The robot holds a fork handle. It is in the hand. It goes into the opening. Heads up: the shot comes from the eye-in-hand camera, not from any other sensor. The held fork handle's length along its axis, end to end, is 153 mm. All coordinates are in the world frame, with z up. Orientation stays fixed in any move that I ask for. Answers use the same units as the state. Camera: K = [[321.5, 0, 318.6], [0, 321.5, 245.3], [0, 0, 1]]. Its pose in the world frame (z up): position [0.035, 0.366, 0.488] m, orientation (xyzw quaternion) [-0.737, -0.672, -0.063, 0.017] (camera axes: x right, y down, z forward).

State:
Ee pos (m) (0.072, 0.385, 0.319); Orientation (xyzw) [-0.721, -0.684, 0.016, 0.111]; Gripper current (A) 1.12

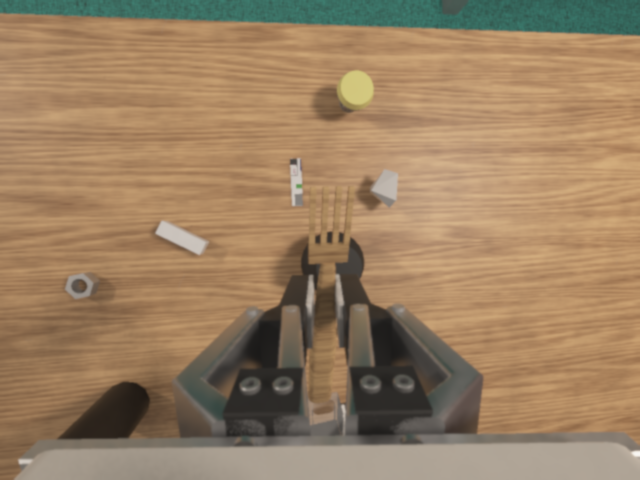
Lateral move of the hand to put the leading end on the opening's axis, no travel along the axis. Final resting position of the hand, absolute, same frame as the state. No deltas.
(0.072, 0.388, 0.318)
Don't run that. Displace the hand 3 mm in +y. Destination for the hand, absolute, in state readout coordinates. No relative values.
(0.072, 0.388, 0.319)
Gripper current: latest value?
1.12 A
